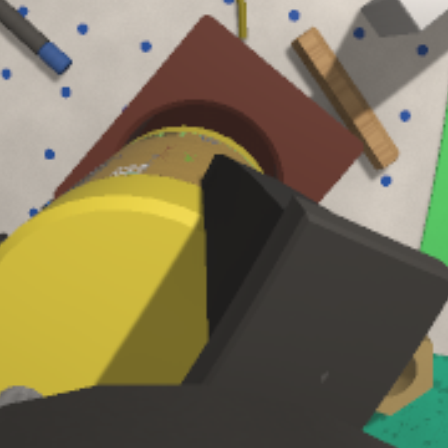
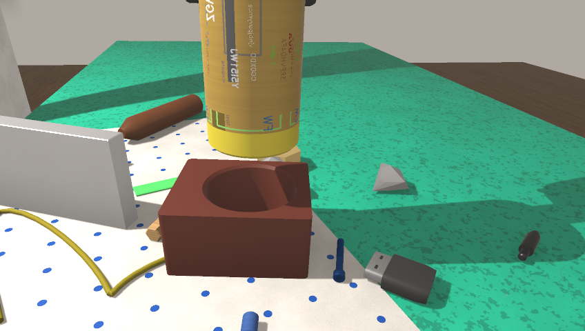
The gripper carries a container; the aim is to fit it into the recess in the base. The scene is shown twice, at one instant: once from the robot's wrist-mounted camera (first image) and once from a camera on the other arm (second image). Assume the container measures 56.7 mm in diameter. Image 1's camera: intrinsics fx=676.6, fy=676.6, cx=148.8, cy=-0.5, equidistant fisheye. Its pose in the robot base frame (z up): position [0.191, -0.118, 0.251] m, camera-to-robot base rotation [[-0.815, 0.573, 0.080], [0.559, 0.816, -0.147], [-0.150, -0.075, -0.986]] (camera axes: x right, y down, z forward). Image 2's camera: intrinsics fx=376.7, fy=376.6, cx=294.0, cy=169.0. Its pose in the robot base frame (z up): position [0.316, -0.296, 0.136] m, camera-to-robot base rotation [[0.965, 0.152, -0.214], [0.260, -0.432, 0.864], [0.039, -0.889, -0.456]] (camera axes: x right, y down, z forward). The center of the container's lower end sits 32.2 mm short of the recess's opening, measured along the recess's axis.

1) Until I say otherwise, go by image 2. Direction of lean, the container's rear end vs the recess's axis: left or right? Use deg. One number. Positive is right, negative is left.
0

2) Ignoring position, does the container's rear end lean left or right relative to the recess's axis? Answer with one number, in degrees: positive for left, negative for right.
0

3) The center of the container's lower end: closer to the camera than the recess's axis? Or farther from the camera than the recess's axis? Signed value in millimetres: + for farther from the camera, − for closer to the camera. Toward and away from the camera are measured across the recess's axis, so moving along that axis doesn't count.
0.5

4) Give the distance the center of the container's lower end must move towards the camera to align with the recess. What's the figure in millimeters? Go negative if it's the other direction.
0.5
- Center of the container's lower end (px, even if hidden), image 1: (183, 213)
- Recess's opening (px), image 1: (194, 187)
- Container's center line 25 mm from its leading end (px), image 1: (175, 234)
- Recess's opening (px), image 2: (251, 185)
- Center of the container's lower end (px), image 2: (253, 140)
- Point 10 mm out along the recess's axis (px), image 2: (251, 172)
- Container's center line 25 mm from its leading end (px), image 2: (253, 102)
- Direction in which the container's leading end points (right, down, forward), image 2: [-0.04, 0.89, 0.45]
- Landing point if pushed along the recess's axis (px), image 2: (254, 184)
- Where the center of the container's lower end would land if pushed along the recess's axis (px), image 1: (192, 192)
